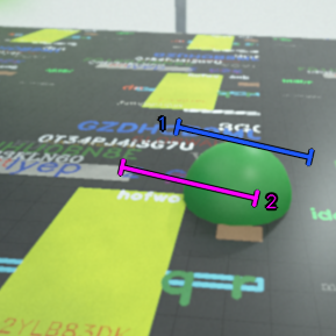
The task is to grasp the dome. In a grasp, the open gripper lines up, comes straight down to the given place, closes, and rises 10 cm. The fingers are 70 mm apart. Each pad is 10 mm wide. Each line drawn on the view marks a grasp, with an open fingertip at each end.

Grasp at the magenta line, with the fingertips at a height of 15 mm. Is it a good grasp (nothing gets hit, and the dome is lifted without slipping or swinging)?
No
